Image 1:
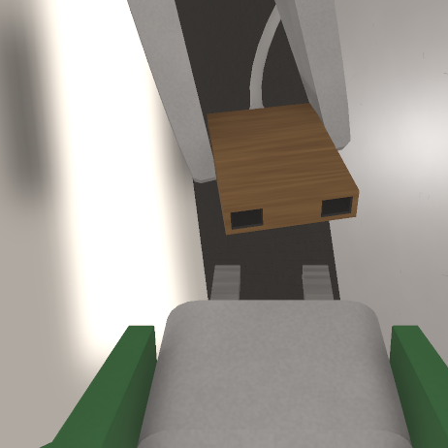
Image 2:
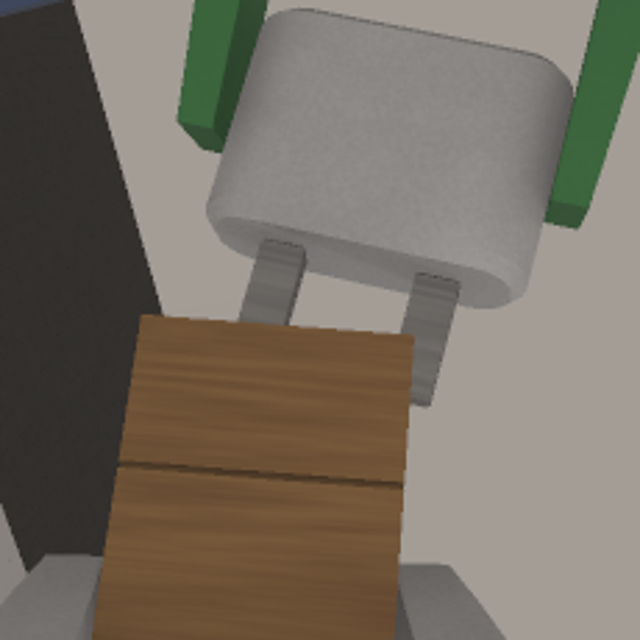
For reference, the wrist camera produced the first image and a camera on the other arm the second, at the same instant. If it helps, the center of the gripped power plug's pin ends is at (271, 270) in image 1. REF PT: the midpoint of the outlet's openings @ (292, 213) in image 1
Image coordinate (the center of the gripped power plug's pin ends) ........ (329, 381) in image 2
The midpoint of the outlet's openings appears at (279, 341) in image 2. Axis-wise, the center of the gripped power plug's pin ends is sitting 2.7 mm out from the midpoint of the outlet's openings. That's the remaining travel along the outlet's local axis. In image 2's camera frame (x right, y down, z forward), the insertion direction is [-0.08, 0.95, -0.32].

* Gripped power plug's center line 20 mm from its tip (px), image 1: (272, 329)
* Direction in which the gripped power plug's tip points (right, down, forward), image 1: [0.00, -0.54, 0.84]
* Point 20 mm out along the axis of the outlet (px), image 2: (294, 201)
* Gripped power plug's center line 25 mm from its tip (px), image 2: (374, 217)
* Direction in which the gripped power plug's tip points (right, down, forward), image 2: [-0.25, 0.95, -0.19]
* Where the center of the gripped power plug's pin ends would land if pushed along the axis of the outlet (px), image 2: (327, 399)
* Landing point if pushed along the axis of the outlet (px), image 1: (269, 262)
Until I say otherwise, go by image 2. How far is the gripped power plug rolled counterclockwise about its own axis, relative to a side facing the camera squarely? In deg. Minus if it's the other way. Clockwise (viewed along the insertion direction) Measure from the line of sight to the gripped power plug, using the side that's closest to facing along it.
-8
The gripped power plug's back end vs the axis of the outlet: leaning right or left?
Right
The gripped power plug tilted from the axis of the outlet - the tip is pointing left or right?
Left
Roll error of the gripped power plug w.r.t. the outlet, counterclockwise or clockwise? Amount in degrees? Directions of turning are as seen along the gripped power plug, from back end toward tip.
2° clockwise
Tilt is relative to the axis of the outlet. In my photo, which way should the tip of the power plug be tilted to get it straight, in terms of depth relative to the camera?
Toward the camera
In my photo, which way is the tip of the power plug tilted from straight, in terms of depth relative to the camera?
Away from the camera
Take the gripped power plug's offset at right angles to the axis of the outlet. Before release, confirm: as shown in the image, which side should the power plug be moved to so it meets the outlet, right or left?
Left
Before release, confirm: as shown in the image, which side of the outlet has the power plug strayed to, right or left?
Right
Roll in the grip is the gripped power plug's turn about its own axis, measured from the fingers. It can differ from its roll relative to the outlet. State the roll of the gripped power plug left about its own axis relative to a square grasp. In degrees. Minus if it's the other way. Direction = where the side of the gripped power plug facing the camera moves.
0
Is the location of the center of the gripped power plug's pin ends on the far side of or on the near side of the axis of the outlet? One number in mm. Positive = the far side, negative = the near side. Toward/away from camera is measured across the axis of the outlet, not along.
15.3
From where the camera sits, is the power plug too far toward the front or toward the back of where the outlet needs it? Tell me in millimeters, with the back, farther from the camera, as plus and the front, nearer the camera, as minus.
+15.3 mm
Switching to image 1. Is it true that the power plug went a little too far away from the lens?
Yes
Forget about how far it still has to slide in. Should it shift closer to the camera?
Yes
